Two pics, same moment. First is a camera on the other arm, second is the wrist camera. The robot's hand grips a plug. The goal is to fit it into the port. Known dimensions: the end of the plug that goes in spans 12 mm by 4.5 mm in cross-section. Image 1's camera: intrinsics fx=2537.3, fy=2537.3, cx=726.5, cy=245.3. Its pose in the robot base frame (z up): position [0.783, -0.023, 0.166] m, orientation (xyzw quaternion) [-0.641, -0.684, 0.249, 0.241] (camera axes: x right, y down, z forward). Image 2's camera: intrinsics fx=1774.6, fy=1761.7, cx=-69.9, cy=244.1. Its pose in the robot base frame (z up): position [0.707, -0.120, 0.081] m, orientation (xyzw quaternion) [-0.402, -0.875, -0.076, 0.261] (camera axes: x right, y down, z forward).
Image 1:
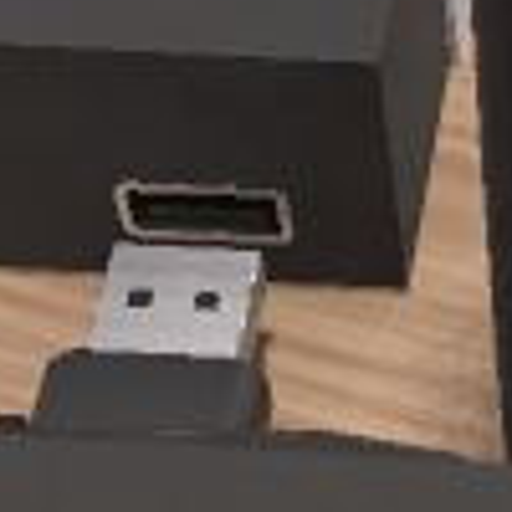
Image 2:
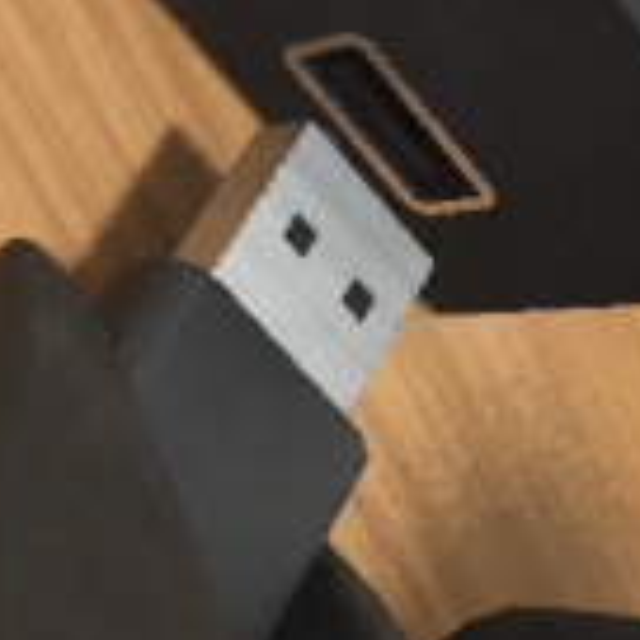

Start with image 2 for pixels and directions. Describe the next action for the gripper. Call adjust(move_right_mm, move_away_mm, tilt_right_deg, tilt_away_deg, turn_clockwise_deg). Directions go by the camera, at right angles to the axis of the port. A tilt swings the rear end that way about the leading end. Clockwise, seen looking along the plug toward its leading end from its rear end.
adjust(0.0, 0.0, 0, 0, 0)
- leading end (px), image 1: (191, 263)
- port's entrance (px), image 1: (204, 213)
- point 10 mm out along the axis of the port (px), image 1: (180, 307)
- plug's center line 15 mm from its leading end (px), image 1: (153, 411)
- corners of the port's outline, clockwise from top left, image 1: (124, 189), (275, 197), (283, 237), (134, 229)
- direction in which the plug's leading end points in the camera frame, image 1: [0.06, -0.76, 0.65]
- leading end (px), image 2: (347, 194)
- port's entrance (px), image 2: (389, 127)
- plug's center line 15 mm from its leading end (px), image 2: (219, 402)
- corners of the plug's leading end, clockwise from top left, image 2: (255, 126), (311, 115), (438, 262), (379, 267)
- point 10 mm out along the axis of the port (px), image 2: (309, 256)
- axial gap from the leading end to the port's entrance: 5 mm
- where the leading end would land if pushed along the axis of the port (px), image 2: (388, 127)
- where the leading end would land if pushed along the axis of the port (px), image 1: (204, 213)
